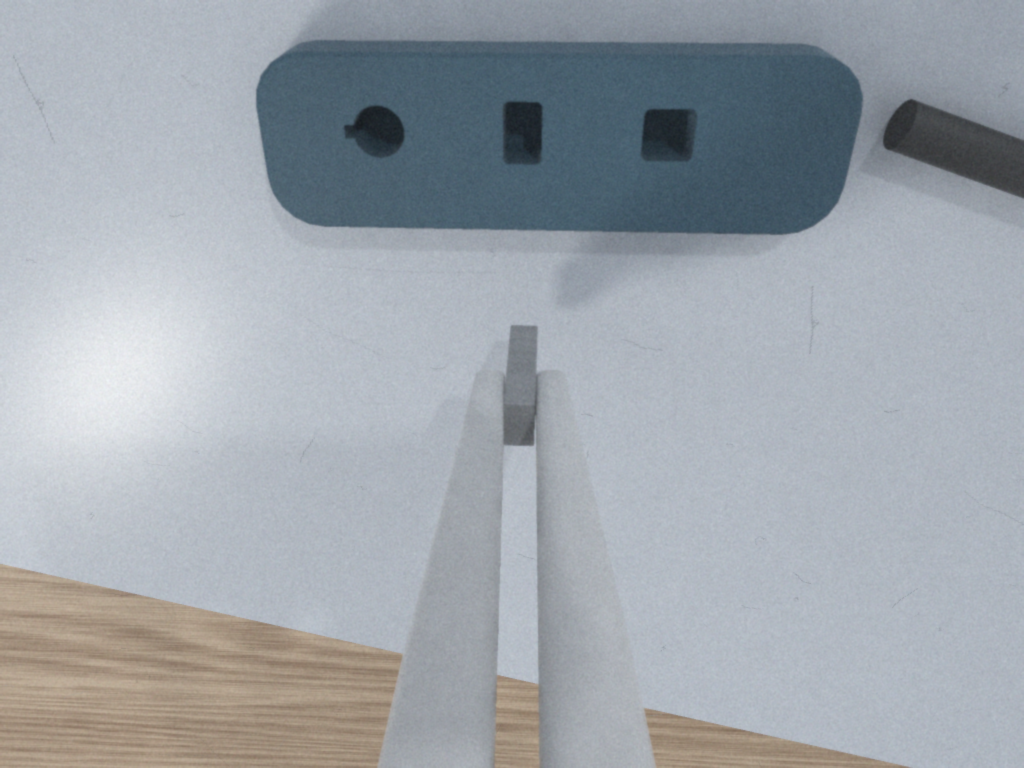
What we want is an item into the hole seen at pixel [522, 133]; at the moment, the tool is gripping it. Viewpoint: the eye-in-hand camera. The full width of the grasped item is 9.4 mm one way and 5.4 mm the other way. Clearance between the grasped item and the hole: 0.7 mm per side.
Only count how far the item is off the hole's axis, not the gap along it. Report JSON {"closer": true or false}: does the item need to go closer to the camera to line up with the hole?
{"closer": true}

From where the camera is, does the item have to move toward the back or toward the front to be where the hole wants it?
front

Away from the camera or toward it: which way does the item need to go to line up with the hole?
toward

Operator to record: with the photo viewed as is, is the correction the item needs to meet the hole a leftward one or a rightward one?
Leftward

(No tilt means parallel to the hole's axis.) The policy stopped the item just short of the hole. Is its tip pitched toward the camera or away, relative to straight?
Its tip is pitched toward the camera.
